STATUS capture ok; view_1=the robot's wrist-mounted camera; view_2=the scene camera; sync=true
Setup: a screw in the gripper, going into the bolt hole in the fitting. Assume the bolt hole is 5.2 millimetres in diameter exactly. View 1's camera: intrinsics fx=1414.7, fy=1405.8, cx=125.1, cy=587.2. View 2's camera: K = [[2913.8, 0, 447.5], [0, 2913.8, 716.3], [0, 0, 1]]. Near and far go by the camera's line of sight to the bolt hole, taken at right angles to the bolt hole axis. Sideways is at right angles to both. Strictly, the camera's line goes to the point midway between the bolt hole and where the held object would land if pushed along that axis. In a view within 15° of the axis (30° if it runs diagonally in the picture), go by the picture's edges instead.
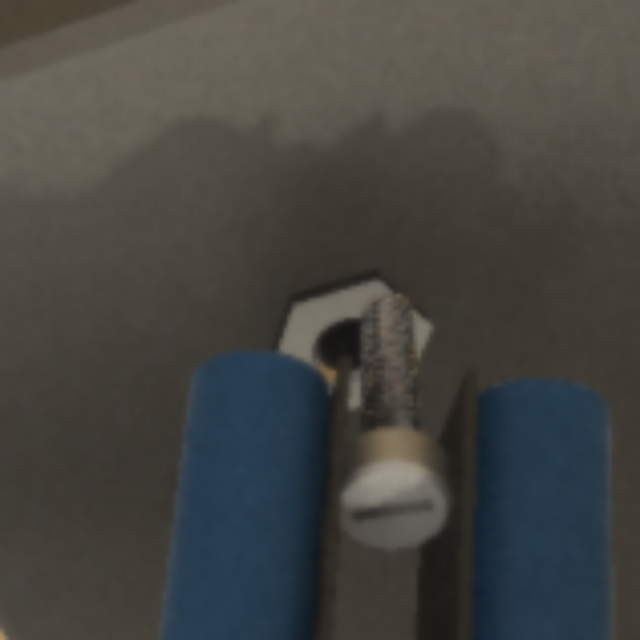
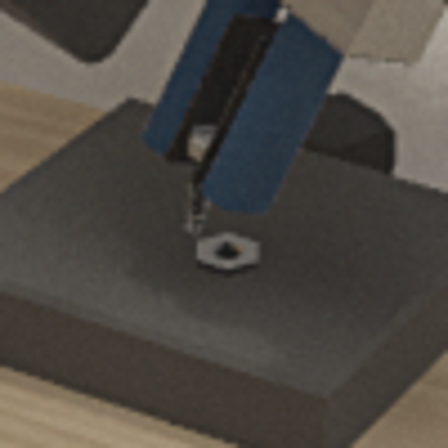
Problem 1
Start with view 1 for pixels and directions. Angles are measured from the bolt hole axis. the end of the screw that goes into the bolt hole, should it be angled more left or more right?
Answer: left
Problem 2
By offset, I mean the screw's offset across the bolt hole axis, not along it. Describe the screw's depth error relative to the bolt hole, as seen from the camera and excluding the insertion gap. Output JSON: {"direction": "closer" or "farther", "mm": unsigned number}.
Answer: {"direction": "closer", "mm": 7.8}
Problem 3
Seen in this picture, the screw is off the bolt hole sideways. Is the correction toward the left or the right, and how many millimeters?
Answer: Toward the left, 3.6 mm
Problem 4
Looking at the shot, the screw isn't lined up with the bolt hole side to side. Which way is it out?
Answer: Right
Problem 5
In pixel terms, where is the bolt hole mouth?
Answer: (350, 350)
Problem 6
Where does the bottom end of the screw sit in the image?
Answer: (387, 313)
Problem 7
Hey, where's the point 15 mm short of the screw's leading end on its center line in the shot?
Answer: (390, 443)
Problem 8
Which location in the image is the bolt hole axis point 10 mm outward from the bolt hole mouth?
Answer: (374, 424)
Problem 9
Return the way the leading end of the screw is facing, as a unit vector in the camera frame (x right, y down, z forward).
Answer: [0.12, -0.71, 0.69]
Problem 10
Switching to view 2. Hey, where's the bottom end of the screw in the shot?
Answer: (192, 228)
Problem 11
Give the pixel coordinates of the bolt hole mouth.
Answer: (227, 251)
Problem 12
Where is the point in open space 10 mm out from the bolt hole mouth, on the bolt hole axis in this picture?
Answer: (227, 205)
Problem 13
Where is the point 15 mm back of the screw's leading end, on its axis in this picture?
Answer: (205, 164)
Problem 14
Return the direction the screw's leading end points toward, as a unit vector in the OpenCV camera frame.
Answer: [-0.22, 0.69, 0.69]
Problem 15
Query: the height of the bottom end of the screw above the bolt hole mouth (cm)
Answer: 0.78
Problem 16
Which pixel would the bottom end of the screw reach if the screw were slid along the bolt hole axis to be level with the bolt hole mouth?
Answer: (192, 264)
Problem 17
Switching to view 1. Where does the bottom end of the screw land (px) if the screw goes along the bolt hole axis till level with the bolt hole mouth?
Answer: (367, 258)
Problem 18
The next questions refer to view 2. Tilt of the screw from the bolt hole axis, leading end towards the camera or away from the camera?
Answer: away
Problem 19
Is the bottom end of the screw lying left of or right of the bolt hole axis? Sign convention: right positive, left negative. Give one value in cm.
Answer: -0.67
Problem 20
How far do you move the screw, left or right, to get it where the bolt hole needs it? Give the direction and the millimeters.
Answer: 6.7 mm right
